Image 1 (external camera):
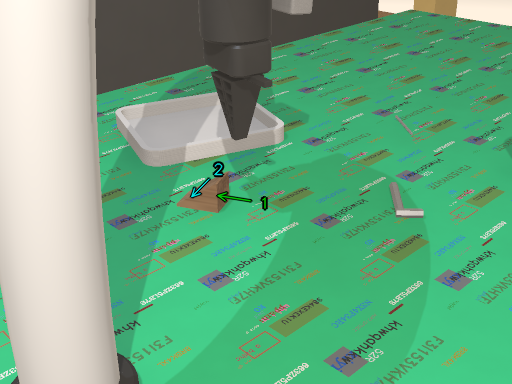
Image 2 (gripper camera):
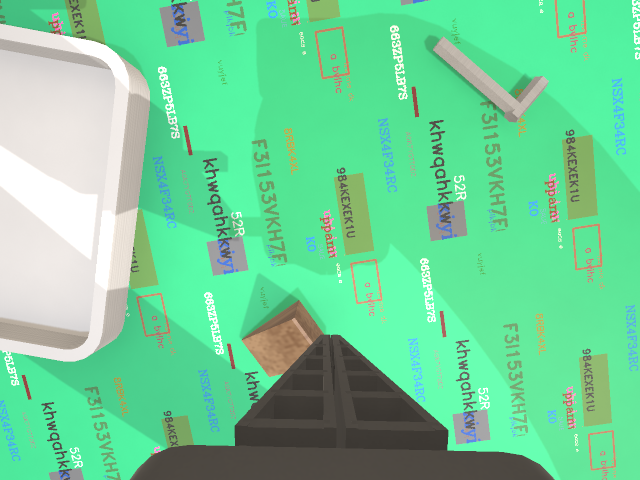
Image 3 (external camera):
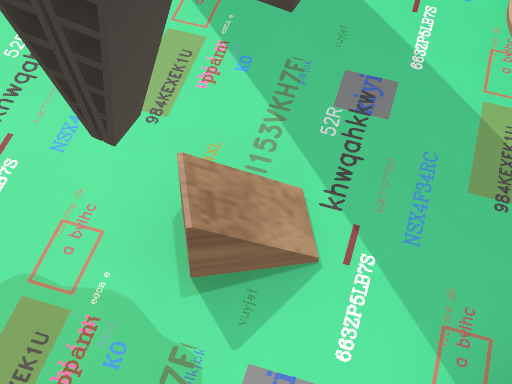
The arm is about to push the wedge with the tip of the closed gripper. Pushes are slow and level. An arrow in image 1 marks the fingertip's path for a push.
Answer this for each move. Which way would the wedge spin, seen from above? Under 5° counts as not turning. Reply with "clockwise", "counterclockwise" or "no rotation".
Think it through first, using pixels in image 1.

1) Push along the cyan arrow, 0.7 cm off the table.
Center of mass: [208, 194]
Path: [208, 179] to [191, 196]
Looking along the push, its line passes 1.9 cm right of the center of mass.
Pushing on the right turns it counterclockwise.
Answer: counterclockwise
